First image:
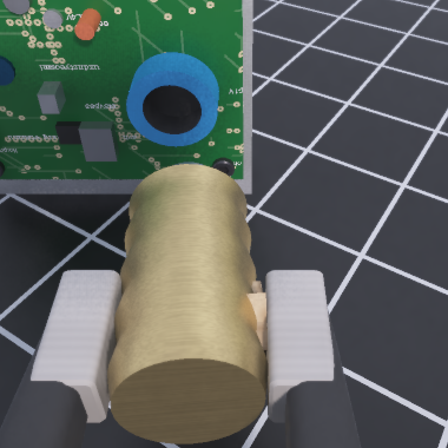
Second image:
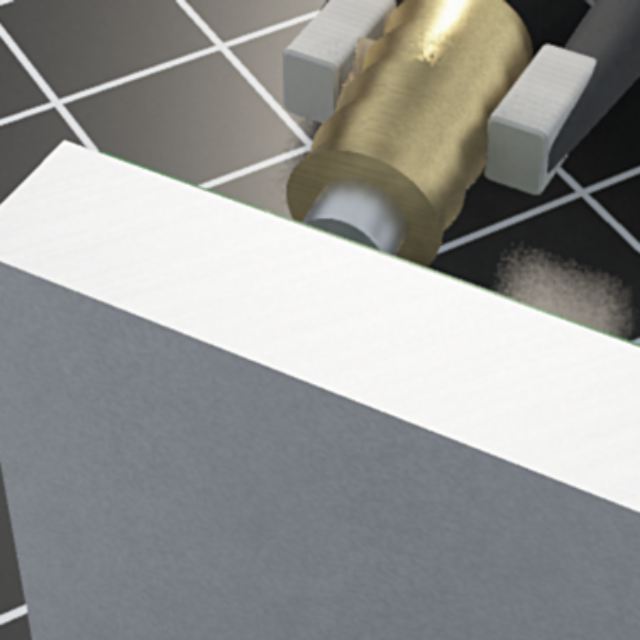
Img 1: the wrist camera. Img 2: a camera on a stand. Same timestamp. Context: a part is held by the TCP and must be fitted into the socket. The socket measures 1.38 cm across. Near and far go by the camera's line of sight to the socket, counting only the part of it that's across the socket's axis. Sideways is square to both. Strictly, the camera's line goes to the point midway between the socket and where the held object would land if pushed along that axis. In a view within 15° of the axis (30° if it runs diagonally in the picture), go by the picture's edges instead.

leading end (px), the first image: (188, 186)
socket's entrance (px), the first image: (172, 110)
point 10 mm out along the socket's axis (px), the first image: (167, 136)
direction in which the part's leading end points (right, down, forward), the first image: [-0.09, -0.59, 0.80]
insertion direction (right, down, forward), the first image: [0.00, -0.64, 0.77]
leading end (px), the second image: (340, 253)
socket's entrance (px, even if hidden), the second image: (283, 398)
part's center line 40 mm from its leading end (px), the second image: (450, 65)
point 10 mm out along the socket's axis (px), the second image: (322, 346)
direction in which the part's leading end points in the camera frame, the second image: [-0.41, 0.71, -0.57]
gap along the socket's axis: 26 mm
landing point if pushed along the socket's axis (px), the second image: (239, 383)
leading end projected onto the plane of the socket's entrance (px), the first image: (197, 111)
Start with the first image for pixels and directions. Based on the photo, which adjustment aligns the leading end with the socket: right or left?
left
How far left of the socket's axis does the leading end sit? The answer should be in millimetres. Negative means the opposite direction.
-6
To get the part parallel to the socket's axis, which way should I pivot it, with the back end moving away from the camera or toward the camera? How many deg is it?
away, 4°
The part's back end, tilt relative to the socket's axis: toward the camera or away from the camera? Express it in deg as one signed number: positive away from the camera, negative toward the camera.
-4
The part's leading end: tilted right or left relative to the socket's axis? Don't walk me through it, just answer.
left
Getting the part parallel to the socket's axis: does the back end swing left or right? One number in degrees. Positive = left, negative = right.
+4
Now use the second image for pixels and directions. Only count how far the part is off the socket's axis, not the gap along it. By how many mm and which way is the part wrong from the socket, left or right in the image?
5 mm left
